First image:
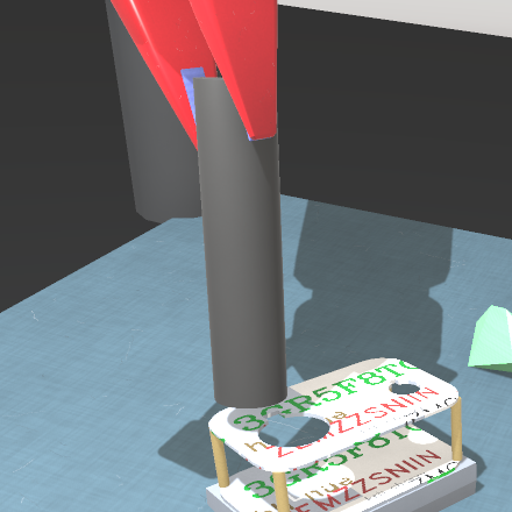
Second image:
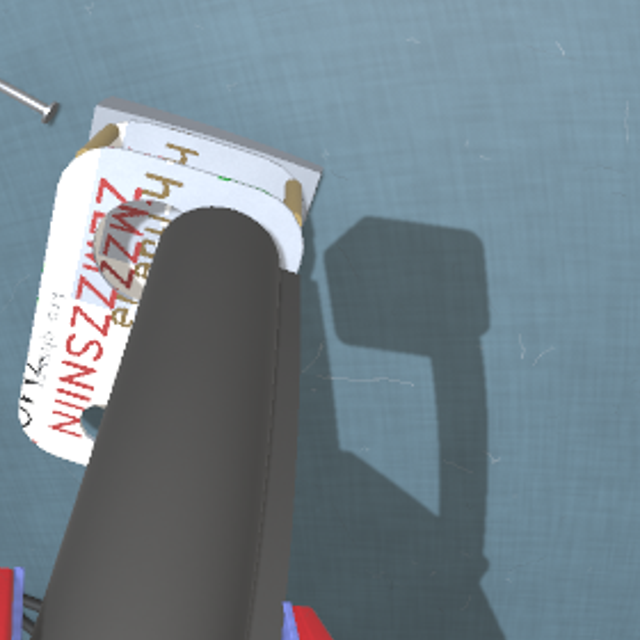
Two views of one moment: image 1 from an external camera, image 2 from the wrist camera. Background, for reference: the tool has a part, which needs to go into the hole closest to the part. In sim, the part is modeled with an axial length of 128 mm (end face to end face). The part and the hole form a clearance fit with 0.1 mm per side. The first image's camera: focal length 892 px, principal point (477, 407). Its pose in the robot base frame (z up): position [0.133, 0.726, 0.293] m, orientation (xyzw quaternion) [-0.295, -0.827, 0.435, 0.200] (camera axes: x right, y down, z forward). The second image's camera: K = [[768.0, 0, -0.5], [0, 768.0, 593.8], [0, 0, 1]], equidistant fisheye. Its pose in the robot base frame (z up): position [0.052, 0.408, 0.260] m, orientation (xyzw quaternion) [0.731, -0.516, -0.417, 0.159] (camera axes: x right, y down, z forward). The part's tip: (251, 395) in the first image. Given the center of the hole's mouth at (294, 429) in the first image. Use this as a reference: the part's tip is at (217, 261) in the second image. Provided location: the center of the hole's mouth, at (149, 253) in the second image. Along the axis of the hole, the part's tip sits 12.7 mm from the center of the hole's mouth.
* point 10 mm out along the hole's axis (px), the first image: (291, 408)
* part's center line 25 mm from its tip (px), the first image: (248, 340)
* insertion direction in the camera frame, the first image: [0.01, 0.89, 0.46]
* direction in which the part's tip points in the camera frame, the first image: [-0.04, 0.93, 0.36]
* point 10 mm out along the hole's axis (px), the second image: (142, 267)
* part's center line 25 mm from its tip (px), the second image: (208, 315)
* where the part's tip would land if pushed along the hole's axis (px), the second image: (222, 244)
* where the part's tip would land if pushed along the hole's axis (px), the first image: (254, 421)
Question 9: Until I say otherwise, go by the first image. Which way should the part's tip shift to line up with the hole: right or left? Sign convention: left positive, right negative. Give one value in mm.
-16.1
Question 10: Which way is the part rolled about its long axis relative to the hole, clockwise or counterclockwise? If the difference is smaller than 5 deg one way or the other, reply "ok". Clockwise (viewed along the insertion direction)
ok
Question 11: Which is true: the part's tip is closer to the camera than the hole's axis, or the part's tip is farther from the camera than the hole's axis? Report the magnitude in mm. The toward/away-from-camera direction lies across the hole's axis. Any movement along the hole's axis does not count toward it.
11.6 mm farther
